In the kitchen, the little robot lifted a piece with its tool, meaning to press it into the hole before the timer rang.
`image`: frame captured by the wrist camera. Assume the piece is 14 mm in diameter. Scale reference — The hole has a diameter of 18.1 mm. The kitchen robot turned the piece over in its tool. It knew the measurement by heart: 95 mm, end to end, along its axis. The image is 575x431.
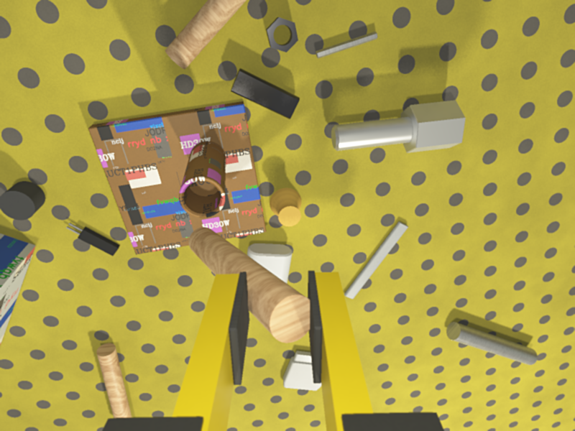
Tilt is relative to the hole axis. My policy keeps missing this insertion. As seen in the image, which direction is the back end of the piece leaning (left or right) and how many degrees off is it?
Right, 16 degrees
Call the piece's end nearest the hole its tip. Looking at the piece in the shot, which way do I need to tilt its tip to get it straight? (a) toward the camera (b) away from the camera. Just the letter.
a
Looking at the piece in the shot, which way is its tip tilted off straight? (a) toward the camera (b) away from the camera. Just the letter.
b
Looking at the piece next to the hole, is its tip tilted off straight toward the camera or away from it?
Its tip is tilted off away from the camera.
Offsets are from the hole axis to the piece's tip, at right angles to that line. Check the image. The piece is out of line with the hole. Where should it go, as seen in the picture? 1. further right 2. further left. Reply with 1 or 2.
2
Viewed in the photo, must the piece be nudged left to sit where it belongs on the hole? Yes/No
Yes
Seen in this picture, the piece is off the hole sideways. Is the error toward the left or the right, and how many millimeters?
Toward the right, 3 mm
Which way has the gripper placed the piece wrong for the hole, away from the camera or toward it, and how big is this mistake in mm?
Away from the camera, 18 mm.
